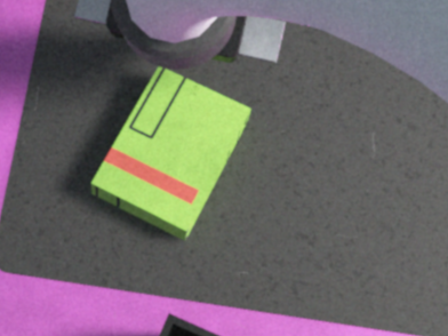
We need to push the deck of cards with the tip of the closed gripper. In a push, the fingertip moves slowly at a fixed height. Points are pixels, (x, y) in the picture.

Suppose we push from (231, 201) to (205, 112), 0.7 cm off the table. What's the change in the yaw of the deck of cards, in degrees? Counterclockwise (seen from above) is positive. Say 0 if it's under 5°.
26
